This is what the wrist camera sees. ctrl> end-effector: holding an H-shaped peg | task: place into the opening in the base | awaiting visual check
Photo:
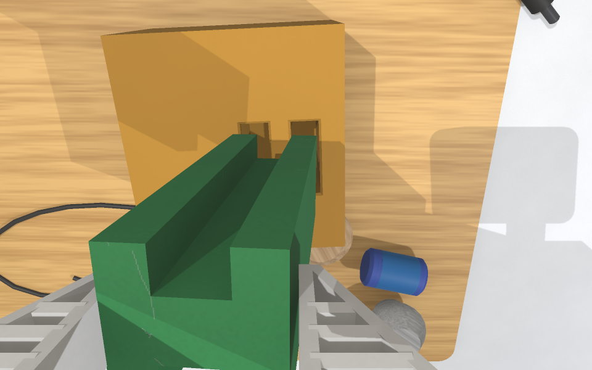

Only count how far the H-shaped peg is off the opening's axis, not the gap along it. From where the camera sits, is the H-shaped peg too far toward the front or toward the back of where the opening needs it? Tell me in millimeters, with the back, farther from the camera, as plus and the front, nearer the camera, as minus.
-4.3 mm

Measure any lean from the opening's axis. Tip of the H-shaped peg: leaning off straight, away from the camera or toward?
Away

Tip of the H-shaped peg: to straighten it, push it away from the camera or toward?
Toward

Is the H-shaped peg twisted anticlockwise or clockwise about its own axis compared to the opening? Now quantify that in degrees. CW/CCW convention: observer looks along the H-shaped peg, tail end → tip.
Clockwise, 3°

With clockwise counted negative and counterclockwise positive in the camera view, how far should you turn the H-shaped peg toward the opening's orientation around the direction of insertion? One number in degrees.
+3°

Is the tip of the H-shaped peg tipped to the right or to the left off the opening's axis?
Right

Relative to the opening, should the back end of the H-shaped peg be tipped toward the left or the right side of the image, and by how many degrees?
Toward the right side, 6 degrees

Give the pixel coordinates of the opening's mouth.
[281, 160]

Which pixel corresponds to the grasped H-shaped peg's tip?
[275, 175]

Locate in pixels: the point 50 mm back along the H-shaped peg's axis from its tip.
[248, 226]

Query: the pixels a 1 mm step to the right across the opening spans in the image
2.3

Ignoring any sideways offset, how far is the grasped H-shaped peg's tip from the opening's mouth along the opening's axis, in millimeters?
30.1 mm

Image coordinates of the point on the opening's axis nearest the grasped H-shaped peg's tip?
[278, 186]

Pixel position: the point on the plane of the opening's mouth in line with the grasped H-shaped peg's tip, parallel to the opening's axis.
[278, 150]
